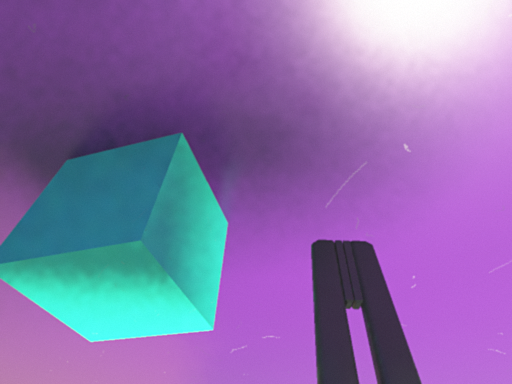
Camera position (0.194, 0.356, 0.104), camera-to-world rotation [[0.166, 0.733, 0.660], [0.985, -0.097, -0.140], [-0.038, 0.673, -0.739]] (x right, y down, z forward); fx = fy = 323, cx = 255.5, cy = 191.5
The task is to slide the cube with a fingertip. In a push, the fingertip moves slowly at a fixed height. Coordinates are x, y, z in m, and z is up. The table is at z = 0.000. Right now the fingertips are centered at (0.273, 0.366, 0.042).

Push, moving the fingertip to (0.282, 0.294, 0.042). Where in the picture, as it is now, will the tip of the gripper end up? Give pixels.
(128, 275)

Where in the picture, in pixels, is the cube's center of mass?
(135, 239)

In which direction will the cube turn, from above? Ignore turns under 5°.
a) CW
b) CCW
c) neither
c

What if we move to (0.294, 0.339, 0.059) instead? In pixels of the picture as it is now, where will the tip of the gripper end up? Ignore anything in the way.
(261, 335)

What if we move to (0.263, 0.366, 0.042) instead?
(341, 219)

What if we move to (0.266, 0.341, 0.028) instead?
(255, 200)

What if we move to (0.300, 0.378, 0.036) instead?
(369, 276)
